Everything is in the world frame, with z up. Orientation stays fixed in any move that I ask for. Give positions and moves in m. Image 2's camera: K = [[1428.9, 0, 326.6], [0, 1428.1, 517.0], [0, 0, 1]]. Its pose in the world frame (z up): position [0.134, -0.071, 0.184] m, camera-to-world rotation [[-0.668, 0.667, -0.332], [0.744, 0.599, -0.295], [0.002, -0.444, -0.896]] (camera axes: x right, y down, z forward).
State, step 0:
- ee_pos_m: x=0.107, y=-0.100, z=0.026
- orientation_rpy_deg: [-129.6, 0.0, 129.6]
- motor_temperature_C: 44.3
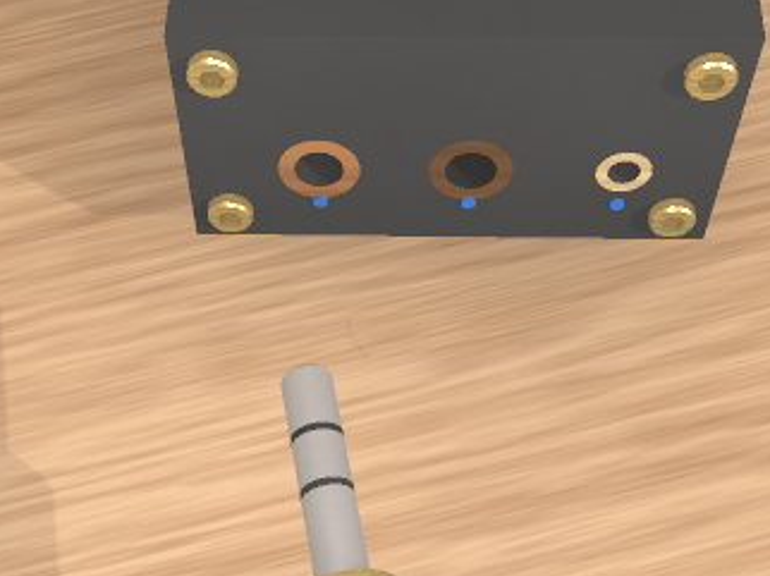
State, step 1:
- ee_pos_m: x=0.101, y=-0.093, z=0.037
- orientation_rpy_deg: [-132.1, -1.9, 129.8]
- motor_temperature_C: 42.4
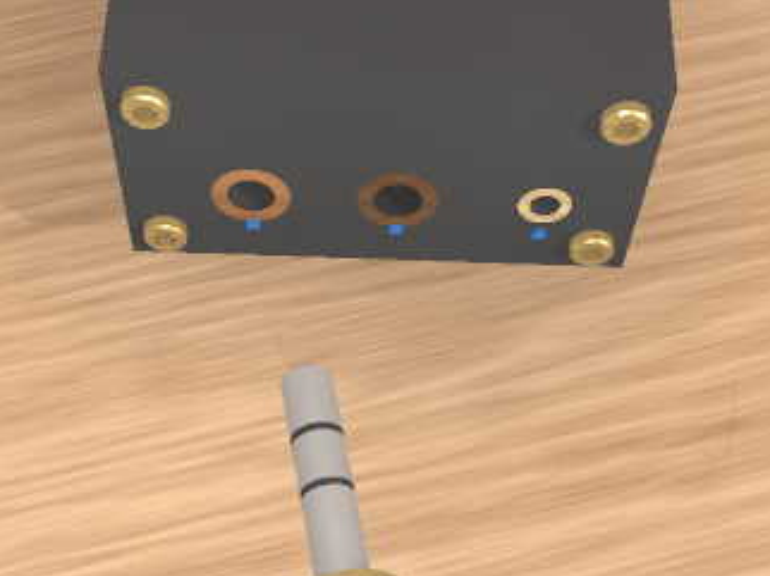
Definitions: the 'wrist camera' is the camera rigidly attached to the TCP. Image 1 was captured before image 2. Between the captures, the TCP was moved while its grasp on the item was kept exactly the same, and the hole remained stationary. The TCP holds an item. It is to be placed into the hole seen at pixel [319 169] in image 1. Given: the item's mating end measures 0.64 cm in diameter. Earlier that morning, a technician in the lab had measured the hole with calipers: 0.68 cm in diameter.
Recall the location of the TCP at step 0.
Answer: x=0.107, y=-0.100, z=0.026
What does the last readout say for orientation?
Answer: [-132.1, -1.9, 129.8]
